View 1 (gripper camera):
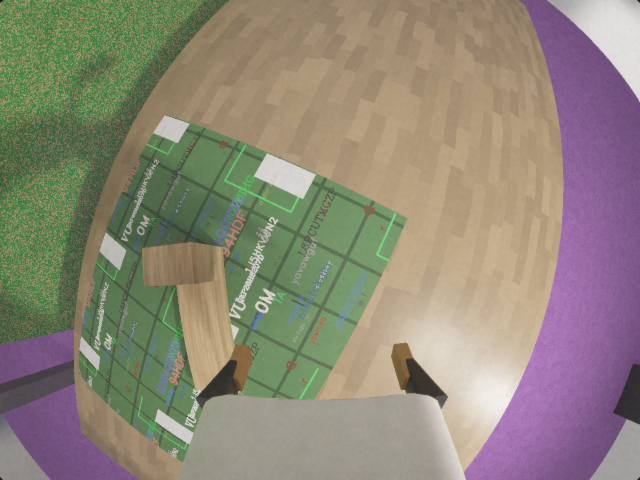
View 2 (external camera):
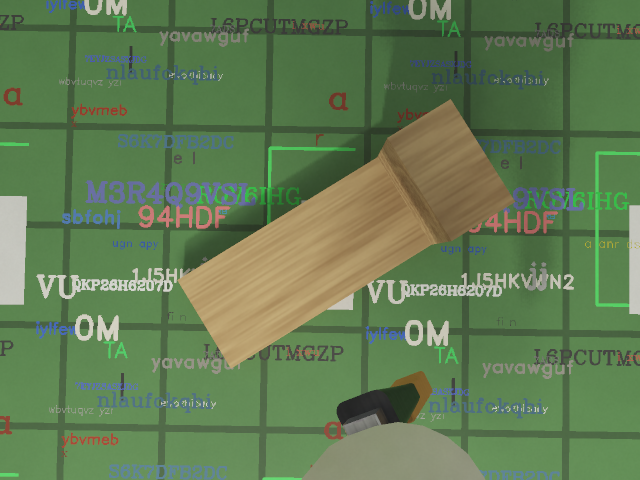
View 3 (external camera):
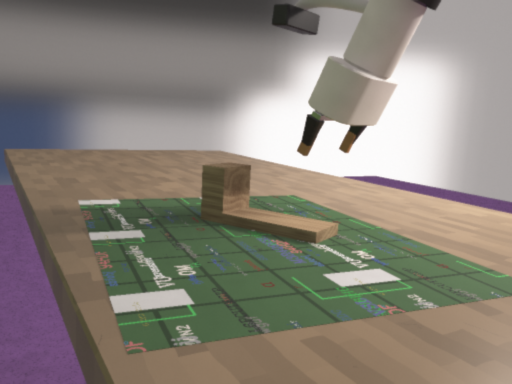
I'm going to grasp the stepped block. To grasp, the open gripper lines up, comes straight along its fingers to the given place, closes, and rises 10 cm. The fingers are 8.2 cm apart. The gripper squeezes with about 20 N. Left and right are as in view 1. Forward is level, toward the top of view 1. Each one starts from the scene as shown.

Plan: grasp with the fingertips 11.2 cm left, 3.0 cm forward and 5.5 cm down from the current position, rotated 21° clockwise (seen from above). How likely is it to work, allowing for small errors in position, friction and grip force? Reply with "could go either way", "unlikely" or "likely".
unlikely

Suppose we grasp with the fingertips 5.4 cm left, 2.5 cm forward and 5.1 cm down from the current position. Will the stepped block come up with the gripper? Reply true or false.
false

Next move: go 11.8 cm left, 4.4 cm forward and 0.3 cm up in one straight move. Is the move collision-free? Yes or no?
Yes
